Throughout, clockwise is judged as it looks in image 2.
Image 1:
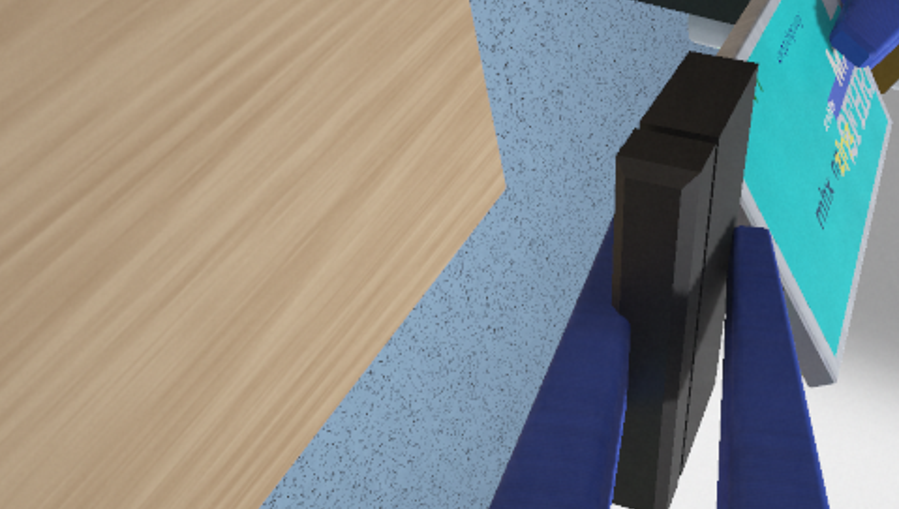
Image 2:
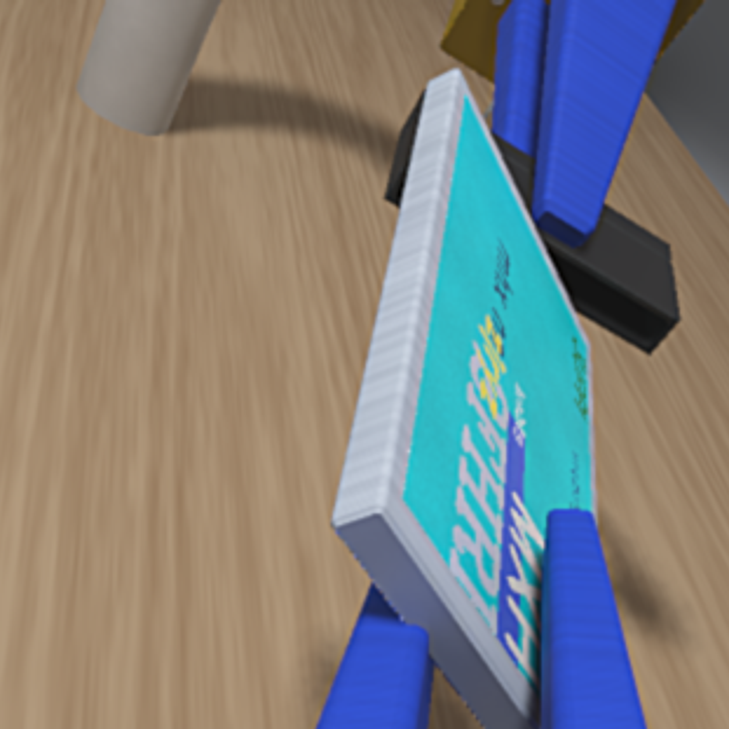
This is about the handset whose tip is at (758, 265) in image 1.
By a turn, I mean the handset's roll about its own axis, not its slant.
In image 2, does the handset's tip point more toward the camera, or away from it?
Away
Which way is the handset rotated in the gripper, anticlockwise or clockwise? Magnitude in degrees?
Anticlockwise, 28 degrees
